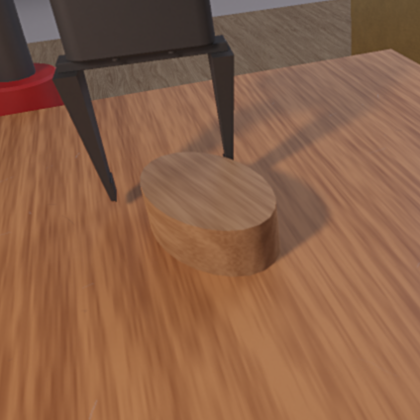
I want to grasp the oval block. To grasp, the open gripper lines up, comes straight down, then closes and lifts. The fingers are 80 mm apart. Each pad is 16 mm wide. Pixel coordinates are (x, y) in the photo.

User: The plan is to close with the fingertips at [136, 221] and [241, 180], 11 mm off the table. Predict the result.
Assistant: It's held firmly, and lifts cleanly.
